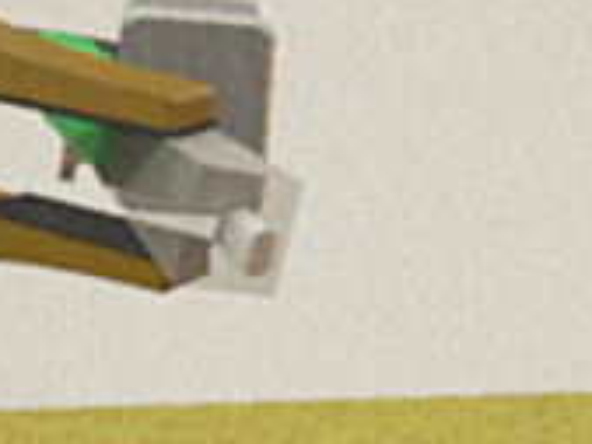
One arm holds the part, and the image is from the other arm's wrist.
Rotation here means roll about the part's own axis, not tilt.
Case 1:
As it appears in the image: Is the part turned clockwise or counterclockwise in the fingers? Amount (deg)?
13 degrees clockwise
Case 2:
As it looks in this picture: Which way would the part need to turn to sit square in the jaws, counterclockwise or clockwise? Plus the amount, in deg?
13 degrees counterclockwise
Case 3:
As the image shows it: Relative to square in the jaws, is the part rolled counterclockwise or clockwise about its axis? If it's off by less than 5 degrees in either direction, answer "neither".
clockwise
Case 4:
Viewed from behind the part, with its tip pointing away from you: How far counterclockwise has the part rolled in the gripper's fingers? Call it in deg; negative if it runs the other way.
13
